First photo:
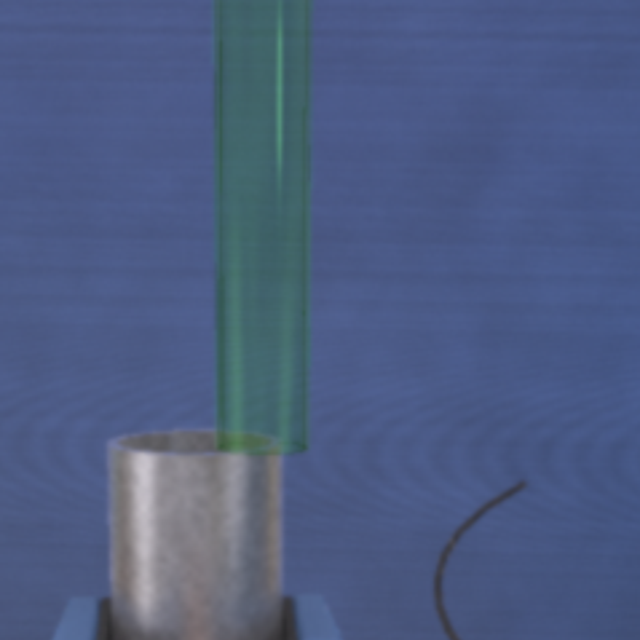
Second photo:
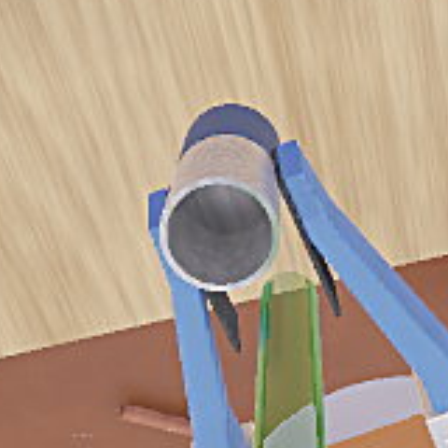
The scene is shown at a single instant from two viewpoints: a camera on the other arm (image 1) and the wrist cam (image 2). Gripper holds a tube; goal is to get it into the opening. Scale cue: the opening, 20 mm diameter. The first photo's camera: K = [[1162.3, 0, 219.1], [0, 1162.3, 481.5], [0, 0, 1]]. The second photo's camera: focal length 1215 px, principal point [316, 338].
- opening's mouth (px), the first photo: [195, 441]
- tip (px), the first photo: [262, 447]
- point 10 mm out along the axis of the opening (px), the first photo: [194, 363]
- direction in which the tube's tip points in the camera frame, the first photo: [0.01, 0.98, 0.18]
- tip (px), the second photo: [289, 297]
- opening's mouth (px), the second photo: [219, 235]
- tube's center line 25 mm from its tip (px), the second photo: [289, 352]
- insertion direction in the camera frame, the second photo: [-0.02, -0.40, 0.91]
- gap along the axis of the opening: 1.5 mm
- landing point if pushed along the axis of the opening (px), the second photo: [289, 294]
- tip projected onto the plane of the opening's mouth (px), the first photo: [262, 460]
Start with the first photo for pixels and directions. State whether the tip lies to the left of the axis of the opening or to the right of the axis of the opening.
right
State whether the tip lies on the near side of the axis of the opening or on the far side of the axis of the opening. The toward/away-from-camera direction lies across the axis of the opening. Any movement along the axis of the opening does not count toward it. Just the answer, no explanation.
near side
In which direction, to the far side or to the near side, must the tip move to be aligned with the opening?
far side
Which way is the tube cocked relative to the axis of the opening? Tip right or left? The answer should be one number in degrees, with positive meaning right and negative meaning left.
0
